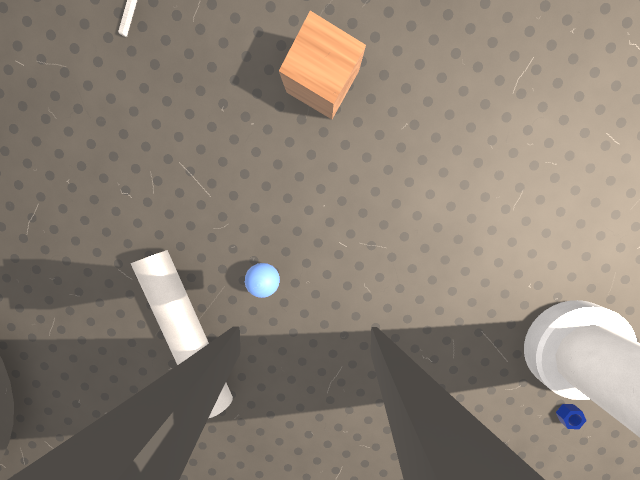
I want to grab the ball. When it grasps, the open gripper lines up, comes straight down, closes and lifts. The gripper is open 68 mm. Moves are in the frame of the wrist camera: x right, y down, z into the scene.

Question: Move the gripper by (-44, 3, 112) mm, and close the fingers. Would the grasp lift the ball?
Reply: No.

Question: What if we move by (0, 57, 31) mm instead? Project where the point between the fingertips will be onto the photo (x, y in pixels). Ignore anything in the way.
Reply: (307, 415)

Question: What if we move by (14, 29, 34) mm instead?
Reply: (329, 368)

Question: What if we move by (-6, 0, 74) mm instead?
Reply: (301, 307)

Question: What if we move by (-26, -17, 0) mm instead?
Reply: (254, 306)

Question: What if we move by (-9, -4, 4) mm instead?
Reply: (288, 329)

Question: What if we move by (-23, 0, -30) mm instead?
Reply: (247, 362)

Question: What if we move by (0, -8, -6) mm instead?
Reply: (304, 326)

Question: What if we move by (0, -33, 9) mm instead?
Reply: (306, 273)
